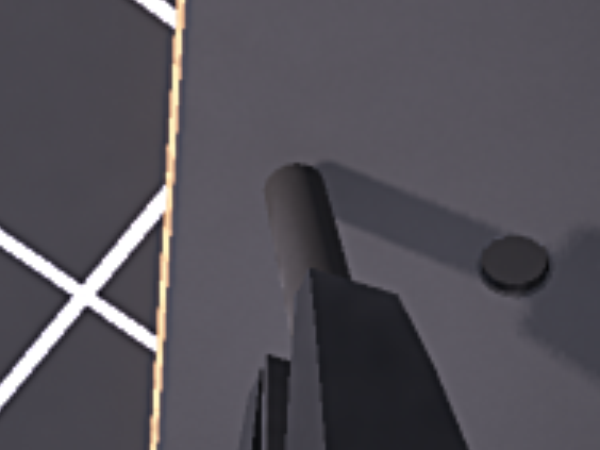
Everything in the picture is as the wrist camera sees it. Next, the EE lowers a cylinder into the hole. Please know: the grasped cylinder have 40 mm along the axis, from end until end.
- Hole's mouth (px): [515, 266]
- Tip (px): [294, 188]
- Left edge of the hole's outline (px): [480, 264]
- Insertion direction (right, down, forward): [0.13, -0.33, 0.94]
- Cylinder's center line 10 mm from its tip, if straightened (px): [280, 251]
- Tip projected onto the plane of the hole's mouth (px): [297, 175]

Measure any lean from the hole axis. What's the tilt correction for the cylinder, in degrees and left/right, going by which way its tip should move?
15° right

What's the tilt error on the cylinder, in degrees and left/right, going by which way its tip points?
15° left

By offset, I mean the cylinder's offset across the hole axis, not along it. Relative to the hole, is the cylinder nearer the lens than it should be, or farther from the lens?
Nearer

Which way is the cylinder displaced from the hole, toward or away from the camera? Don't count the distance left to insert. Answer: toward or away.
toward

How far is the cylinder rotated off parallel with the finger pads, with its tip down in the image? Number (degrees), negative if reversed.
0

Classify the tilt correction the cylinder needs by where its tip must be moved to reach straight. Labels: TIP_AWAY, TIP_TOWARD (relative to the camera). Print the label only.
TIP_AWAY
